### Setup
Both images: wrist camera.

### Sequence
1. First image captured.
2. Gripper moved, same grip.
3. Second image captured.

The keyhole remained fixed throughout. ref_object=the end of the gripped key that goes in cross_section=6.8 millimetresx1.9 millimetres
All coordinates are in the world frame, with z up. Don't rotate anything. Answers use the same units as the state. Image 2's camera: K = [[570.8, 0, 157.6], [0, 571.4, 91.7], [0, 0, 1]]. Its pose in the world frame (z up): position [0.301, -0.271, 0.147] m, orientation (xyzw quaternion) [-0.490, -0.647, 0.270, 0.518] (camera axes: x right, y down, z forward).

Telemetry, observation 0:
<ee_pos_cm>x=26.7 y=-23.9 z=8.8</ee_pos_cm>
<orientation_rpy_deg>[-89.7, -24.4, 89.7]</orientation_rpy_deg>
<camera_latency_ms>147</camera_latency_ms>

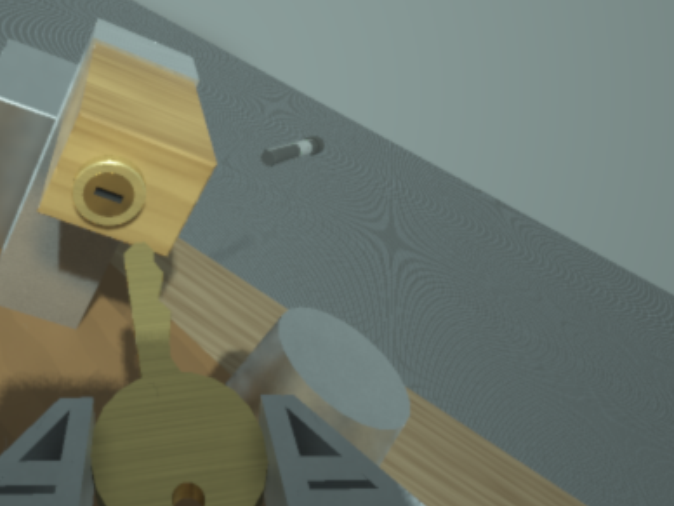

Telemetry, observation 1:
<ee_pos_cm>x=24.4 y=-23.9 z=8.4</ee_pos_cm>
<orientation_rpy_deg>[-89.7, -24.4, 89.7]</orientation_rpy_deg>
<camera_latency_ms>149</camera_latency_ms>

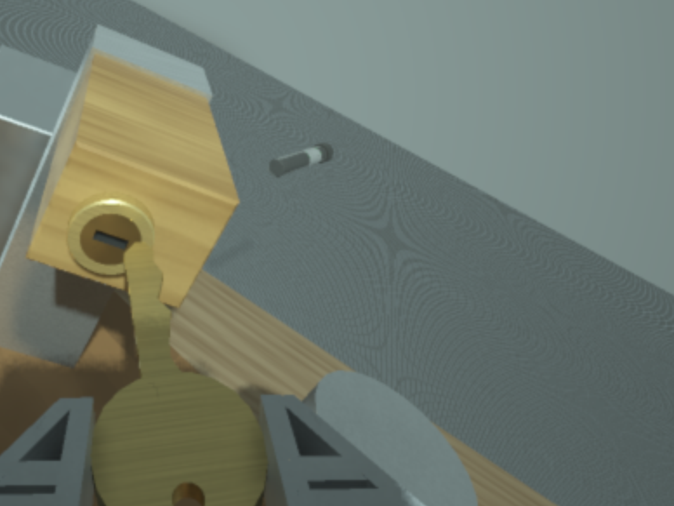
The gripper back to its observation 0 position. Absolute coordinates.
x=26.7 y=-23.9 z=8.8
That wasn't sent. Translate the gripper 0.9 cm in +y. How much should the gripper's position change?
x=0.0 y=0.9 z=0.0
